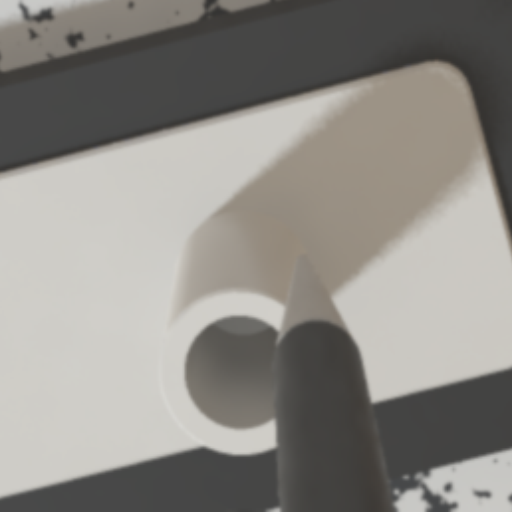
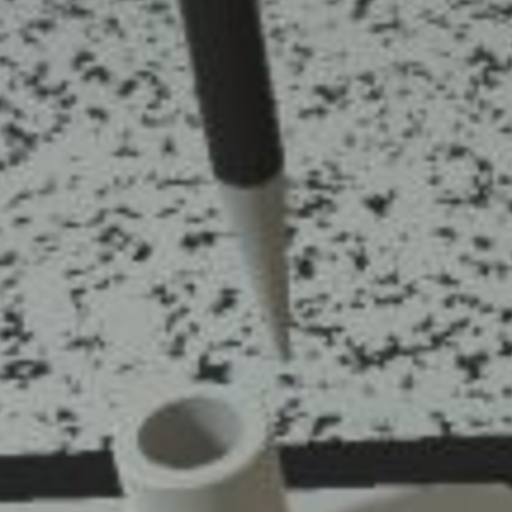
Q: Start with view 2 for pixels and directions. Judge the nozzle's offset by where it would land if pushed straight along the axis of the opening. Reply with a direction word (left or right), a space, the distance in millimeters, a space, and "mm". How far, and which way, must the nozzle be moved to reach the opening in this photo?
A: left 13.9 mm
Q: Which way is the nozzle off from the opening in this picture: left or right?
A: right
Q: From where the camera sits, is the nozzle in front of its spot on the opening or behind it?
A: behind
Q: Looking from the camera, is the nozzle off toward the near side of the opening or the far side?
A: Far side
